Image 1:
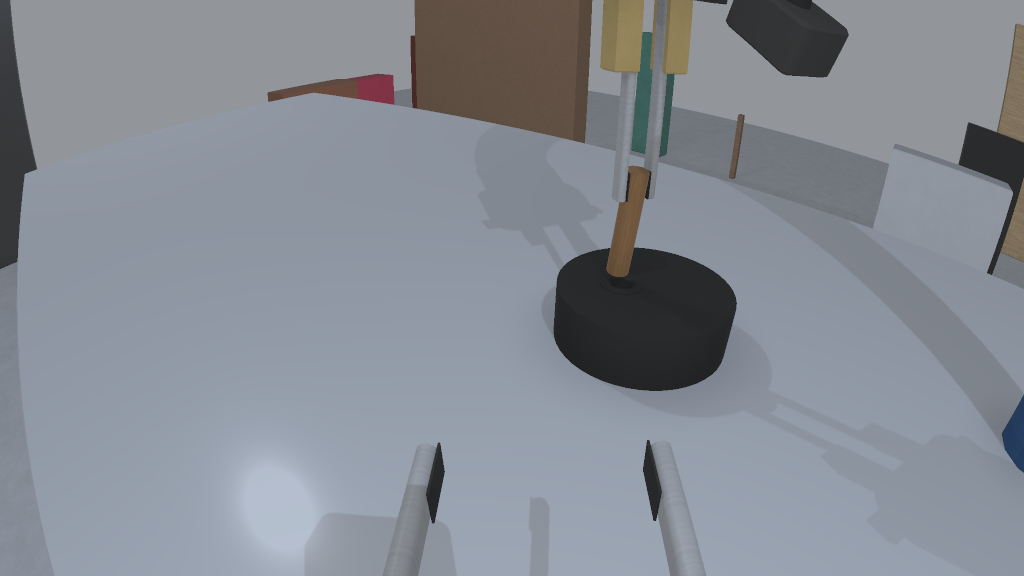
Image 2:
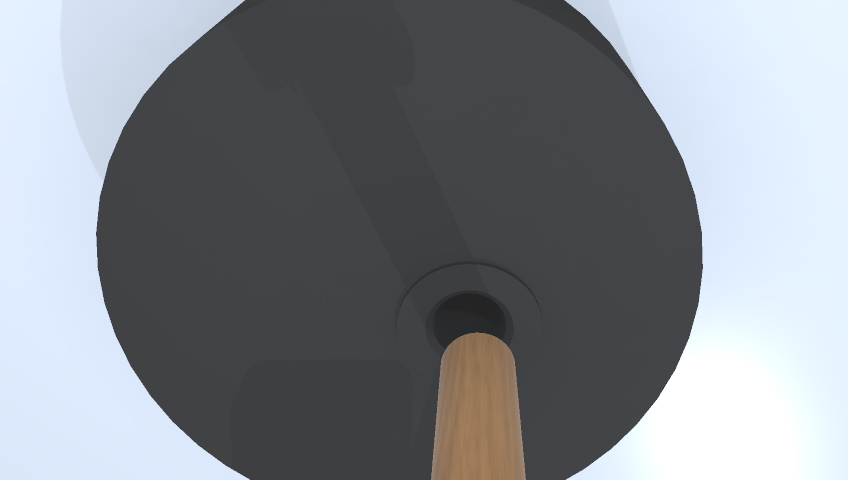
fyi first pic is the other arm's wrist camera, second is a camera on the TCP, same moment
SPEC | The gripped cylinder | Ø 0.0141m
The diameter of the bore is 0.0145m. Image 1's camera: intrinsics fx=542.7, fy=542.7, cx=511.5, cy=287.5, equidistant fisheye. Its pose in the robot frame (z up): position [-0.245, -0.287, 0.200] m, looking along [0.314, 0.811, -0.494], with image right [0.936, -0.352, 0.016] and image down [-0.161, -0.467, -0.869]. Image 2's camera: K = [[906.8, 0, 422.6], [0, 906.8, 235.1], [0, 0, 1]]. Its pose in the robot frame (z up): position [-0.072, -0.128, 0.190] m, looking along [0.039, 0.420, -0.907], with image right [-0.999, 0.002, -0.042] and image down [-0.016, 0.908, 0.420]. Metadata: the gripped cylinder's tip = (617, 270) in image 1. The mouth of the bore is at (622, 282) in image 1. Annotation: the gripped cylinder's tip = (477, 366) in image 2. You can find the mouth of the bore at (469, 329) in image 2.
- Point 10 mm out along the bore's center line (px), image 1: (623, 268)
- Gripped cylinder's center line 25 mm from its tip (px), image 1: (624, 236)
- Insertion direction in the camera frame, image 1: [-0.02, 0.87, 0.49]
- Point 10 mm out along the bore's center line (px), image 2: (469, 357)
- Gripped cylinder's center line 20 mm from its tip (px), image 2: (478, 419)
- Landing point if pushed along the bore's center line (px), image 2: (477, 349)
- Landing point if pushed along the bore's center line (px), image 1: (616, 279)
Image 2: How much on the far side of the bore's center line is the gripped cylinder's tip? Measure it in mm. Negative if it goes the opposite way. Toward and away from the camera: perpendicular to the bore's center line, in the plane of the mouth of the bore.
4.5
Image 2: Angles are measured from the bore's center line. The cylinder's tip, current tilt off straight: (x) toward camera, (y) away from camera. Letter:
y
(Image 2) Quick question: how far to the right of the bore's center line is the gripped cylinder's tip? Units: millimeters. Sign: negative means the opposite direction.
1.5
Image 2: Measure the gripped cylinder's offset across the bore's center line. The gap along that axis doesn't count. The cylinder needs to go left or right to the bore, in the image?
Left
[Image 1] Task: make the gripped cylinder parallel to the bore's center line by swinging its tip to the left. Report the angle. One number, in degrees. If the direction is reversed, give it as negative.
-5
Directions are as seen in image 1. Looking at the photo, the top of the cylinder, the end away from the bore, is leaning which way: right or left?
right
